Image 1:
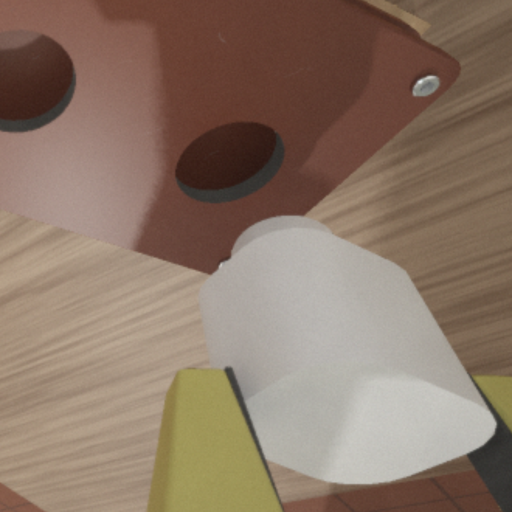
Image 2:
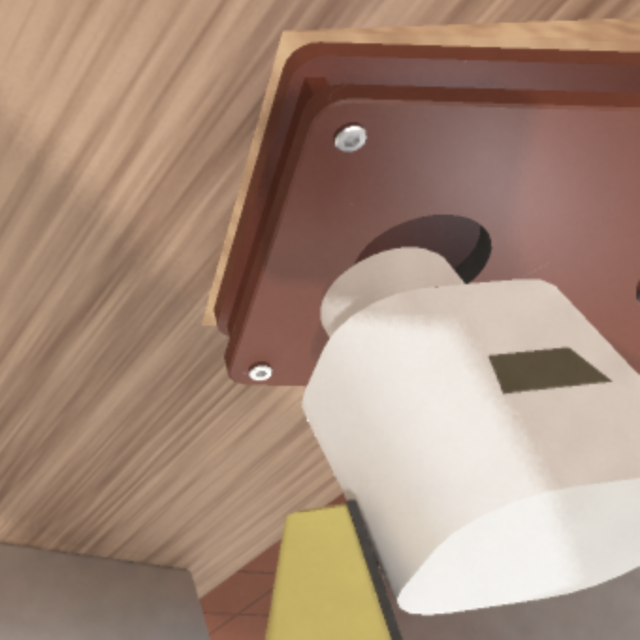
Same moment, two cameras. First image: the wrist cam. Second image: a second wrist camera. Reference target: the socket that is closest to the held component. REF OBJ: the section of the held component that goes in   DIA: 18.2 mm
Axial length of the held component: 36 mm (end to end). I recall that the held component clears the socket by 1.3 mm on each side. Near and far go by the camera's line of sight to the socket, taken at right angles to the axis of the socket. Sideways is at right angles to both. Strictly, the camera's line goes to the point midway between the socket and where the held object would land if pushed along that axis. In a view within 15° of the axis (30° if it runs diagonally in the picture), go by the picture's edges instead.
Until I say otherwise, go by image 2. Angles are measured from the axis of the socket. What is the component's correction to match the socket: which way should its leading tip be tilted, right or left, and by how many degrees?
Right, 8 degrees

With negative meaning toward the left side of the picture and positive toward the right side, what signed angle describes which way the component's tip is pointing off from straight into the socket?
-8°

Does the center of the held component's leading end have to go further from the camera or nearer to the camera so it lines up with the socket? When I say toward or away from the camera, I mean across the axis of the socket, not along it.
further

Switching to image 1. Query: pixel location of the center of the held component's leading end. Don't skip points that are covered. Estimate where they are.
(281, 248)

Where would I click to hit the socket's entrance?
(228, 164)

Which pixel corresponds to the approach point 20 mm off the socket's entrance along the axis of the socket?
(267, 238)

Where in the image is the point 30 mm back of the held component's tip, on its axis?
(334, 389)

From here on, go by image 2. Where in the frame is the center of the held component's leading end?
(381, 293)

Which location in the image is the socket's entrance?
(420, 263)

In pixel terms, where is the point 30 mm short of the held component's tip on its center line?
(518, 492)

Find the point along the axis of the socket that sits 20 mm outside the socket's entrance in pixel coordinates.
(475, 366)

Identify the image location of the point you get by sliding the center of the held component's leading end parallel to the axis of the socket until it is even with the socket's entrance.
(354, 231)

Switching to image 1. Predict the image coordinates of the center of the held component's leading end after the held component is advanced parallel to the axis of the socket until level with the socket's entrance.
(257, 204)

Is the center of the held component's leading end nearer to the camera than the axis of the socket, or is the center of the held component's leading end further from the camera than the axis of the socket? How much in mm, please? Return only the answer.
further, 14 mm

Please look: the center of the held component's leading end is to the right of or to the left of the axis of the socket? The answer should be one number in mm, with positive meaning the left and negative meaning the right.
-1

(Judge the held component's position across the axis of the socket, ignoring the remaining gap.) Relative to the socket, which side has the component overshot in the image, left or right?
Right
